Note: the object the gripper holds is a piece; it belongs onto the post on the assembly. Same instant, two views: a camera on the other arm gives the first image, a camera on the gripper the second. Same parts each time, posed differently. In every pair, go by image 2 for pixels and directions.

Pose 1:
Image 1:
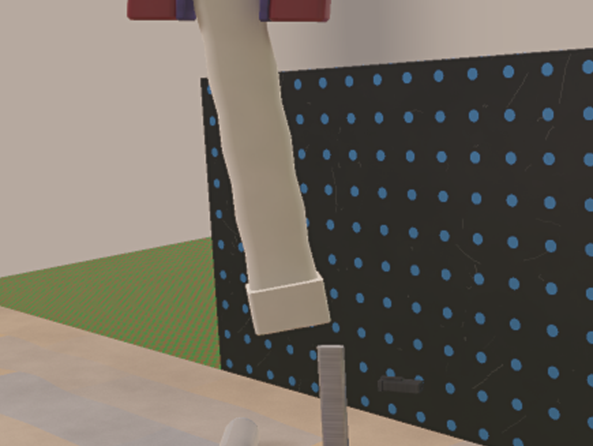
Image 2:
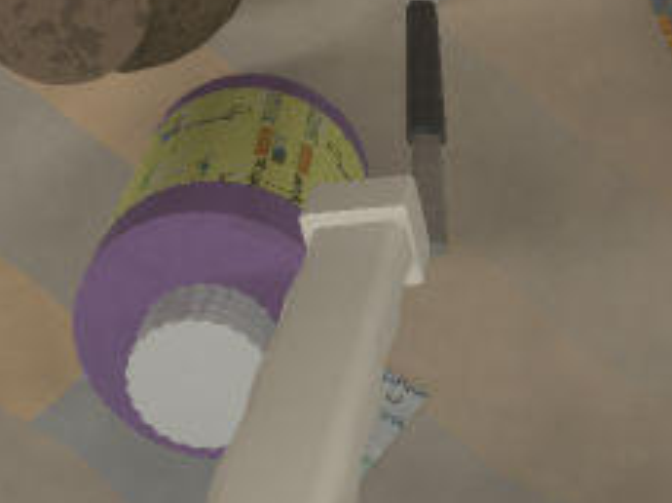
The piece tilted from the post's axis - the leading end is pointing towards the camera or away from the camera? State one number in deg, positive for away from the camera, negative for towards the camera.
0
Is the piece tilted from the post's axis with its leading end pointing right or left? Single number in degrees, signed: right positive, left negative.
7
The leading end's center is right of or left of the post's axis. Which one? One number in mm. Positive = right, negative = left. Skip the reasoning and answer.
-8.8
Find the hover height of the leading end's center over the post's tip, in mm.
3.2 mm

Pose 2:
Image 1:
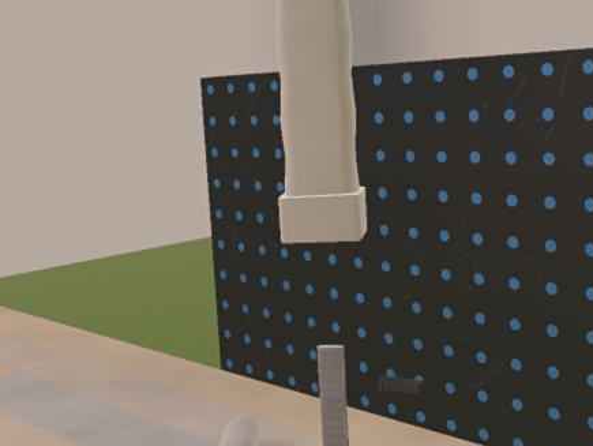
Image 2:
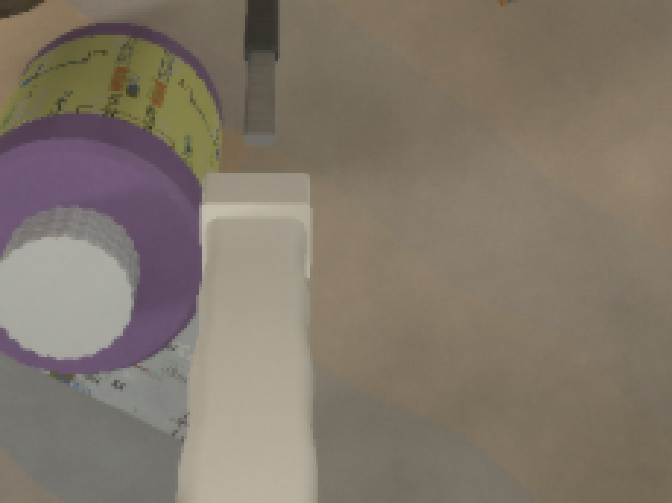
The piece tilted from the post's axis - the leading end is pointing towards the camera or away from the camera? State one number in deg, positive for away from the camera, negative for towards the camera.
0
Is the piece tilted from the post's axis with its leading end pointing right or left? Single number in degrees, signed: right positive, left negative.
0
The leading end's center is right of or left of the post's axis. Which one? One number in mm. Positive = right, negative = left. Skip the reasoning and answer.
0.0
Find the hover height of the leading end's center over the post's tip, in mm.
22.9 mm

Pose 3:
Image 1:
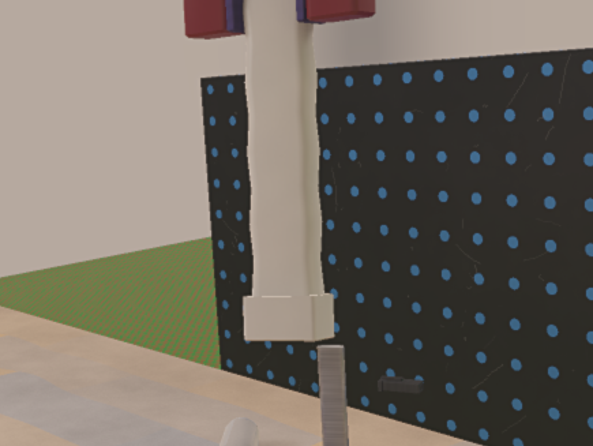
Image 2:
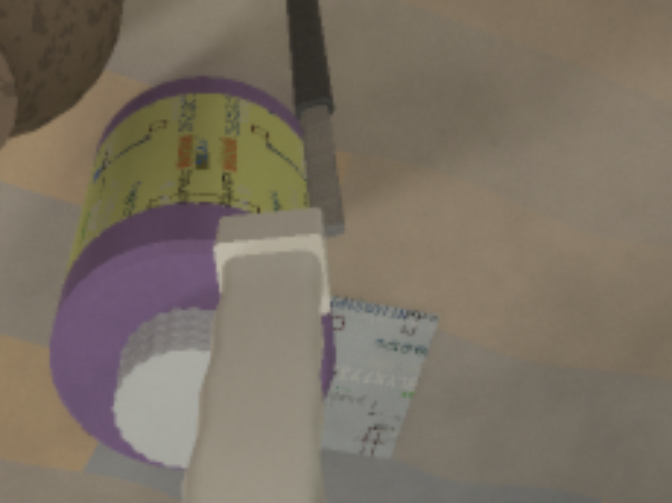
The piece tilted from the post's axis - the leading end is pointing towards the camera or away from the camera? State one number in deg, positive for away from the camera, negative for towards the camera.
10
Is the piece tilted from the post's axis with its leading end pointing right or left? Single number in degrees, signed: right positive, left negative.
3
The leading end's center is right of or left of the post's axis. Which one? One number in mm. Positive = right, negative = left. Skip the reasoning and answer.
-8.3
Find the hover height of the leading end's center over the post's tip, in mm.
1.5 mm

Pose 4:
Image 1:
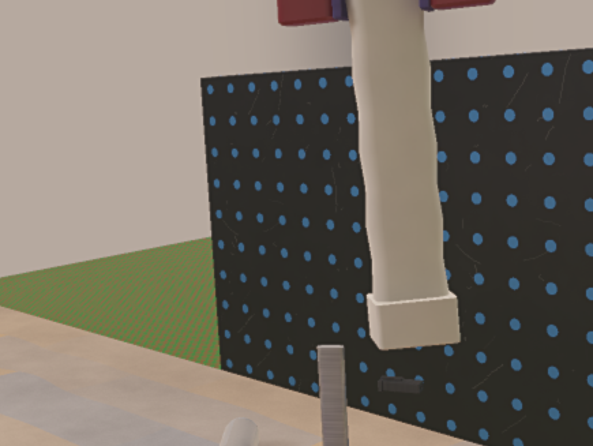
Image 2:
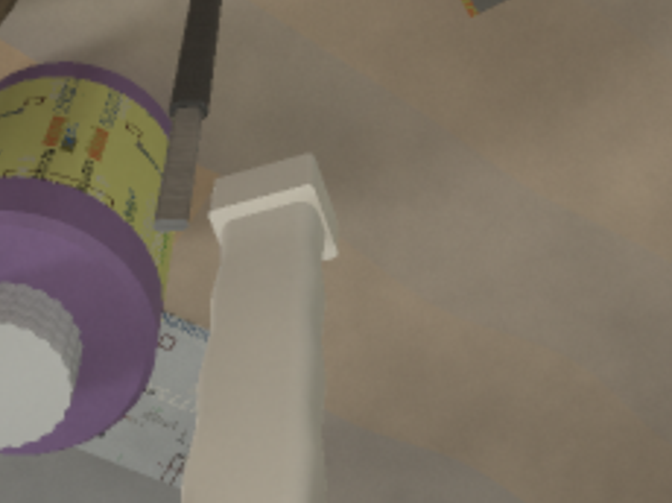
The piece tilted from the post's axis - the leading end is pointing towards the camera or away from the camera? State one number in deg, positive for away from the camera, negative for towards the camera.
0
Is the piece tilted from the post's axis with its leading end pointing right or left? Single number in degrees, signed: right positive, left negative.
3
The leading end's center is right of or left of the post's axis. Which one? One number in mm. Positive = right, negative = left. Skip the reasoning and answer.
15.5
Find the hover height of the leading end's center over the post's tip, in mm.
0.6 mm
